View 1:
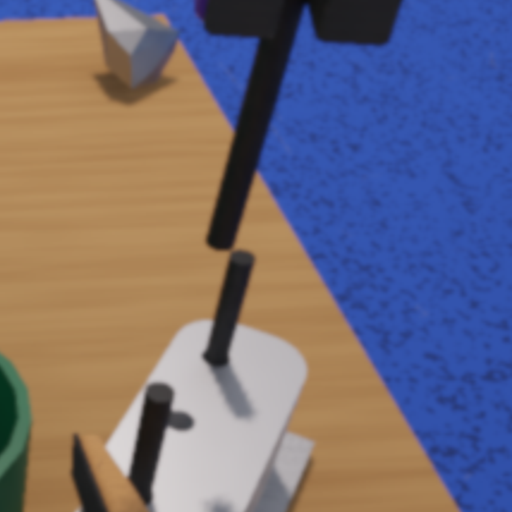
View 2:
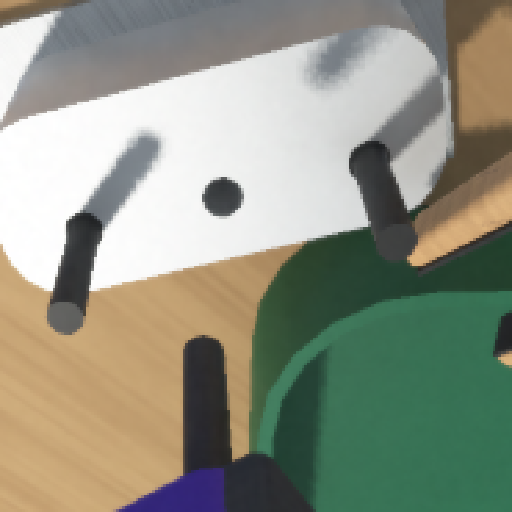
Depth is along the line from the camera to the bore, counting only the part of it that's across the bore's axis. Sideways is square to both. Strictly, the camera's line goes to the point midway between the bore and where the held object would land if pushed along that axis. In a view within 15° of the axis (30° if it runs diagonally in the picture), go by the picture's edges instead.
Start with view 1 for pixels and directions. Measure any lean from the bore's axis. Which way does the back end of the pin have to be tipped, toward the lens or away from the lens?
Away from the lens
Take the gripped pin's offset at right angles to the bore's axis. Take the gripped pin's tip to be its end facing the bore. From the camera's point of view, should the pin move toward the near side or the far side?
Toward the near side.
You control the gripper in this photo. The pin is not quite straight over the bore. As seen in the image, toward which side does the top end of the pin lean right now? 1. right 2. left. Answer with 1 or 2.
1
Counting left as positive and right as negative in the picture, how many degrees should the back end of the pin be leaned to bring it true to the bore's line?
2°
